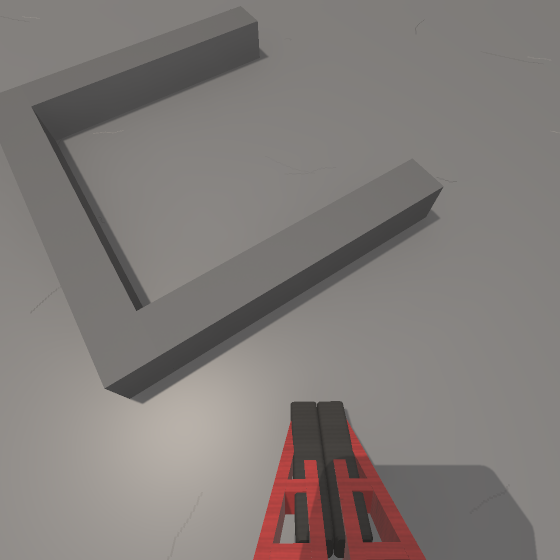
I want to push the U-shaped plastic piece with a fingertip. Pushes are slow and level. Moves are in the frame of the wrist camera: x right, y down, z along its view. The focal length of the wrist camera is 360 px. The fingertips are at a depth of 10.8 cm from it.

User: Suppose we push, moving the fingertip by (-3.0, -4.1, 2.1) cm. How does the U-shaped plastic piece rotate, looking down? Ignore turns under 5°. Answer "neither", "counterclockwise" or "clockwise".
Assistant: neither

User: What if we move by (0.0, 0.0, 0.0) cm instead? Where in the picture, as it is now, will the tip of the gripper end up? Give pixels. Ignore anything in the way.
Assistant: (315, 409)
